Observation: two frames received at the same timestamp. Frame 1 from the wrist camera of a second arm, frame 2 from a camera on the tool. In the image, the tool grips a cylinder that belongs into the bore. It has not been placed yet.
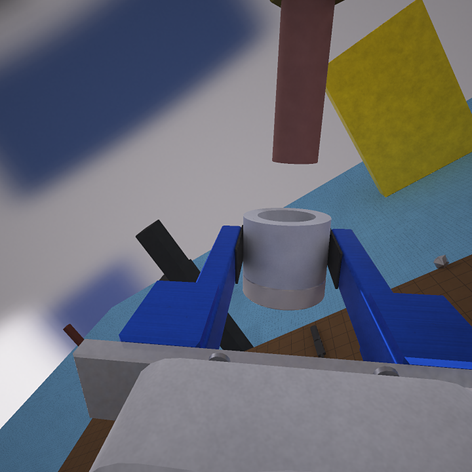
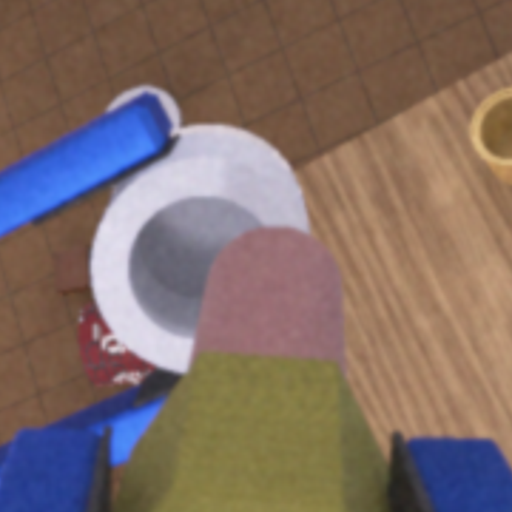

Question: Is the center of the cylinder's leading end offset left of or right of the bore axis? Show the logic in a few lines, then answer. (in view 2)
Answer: Leading end at (273, 289), bore at (201, 269)
Gap along the axis ≈ 24.8 mm
Pushed straight in, it lands at (270, 254)
Its miss has a component of 67.4 px right
Scale that way ≈ 5.46 px/mm
Offset = 67.4 / 5.46 = 12.3 mm
Answer: right

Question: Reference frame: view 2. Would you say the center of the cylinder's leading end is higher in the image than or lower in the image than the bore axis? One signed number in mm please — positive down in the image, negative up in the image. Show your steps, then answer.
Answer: Leading end at (273, 289), bore at (201, 269)
Gap along the axis ≈ 24.8 mm
Pushed straight in, it lands at (270, 254)
Its miss has a component of 17.7 px up in the image
Scale that way ≈ 5.29 px/mm
Offset = 17.7 / 5.29 = 3.3 mm
Answer: -3.3

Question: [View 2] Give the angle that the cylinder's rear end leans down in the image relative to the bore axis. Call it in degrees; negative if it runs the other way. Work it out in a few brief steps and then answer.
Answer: Leading end at (273, 289)
50 mm back along its center line: (263, 407)
If it were straight, that would be at (282, 388)
The difference has a component of 19.9 px down in the image
At about 7.01 px/mm, that's 19.9 / 7.01 = 2.8 mm
Its rear end leans asin(2.8 / 50) = 3° that way, so its leading end points up in the image
Answer: 3

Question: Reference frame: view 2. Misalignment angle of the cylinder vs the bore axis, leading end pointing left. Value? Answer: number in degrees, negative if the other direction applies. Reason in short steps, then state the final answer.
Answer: Leading end at (273, 289)
50 mm back along its center line: (263, 407)
If it were straight, that would be at (282, 388)
The difference has a component of 17.8 px left
At about 7.58 px/mm, that's 17.8 / 7.58 = 2.3 mm
Its rear end leans asin(2.3 / 50) = 3° that way, so its leading end points right
Answer: -3
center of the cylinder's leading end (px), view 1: (294, 161)
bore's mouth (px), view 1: (286, 215)
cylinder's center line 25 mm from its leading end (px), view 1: (299, 106)
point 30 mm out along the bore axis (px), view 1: (289, 150)
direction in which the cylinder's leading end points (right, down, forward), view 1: [-0.01, 0.94, 0.35]
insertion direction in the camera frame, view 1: [0.00, 0.96, 0.28]
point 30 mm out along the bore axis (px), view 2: (197, 314)
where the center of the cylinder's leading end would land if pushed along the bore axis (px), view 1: (291, 210)

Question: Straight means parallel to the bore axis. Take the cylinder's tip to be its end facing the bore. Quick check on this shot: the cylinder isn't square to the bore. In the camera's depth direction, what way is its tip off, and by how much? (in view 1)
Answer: Away from the camera, 4°
